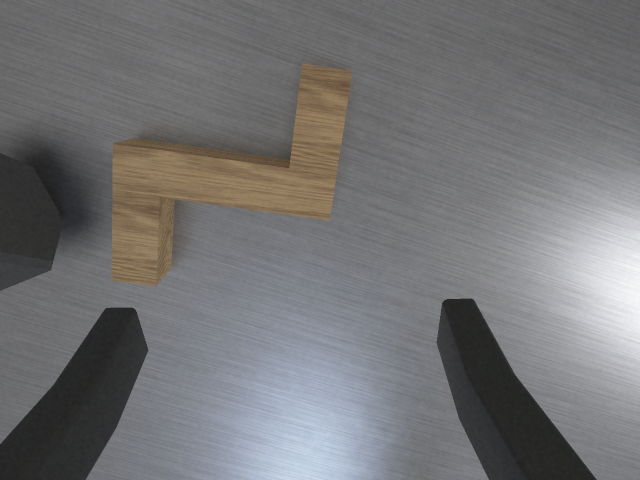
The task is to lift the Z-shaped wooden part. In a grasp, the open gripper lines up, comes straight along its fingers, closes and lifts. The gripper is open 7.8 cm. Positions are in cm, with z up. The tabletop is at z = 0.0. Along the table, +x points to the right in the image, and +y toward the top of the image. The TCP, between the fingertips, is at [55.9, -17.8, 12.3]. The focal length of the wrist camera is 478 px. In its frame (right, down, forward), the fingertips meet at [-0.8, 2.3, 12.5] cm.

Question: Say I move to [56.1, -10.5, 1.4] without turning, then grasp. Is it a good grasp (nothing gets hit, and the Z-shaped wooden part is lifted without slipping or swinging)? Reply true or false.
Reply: true

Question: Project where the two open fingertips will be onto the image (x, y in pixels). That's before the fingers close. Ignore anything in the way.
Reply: [218, 59] and [397, 53]

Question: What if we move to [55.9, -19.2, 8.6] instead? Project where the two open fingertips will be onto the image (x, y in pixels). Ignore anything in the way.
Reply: [185, 315] and [411, 309]

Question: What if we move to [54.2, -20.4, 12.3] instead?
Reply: [90, 414] and [368, 407]

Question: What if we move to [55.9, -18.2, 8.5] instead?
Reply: [183, 286] and [412, 280]

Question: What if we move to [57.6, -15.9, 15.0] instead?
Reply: [170, 306] and [566, 296]
